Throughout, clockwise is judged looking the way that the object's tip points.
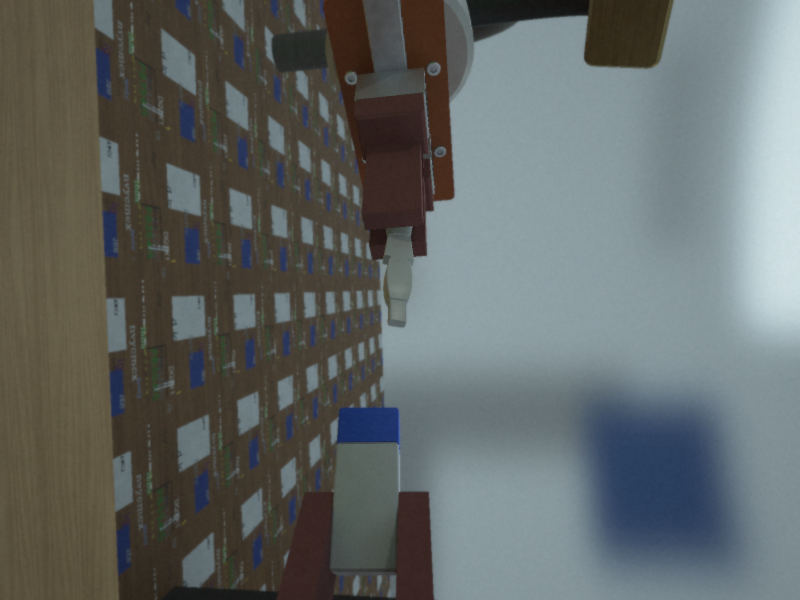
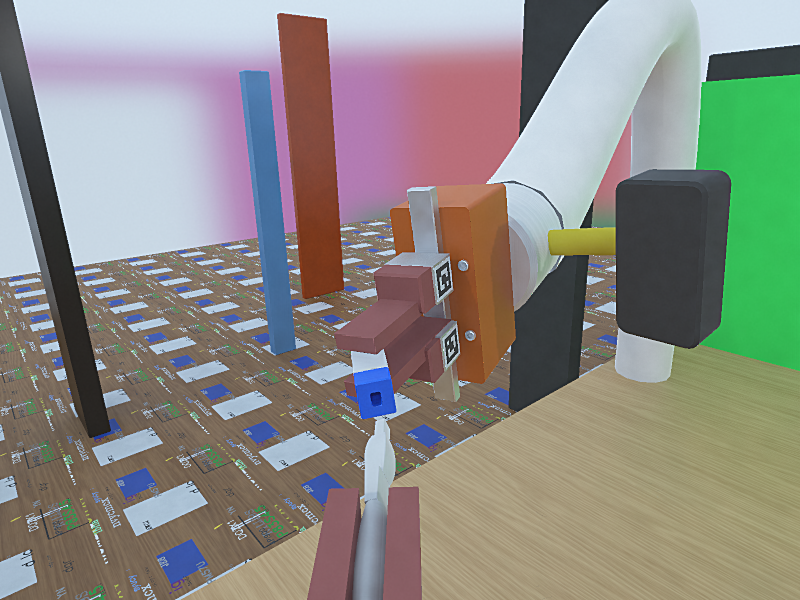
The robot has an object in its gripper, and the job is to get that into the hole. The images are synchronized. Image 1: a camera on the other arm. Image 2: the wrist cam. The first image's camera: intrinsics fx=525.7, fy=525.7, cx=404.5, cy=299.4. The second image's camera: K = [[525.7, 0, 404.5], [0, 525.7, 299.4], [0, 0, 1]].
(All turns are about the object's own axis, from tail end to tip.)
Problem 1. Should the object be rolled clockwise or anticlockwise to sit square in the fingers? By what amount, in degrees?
19.3° clockwise
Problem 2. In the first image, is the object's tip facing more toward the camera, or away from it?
toward
